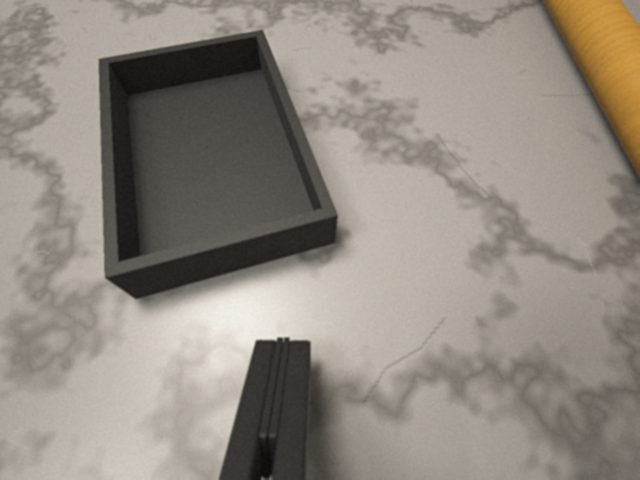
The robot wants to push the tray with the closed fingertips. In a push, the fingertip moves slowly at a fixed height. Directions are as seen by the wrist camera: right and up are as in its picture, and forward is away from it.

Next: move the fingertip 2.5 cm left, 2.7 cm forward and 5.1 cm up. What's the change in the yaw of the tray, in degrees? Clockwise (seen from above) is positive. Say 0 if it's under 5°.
0
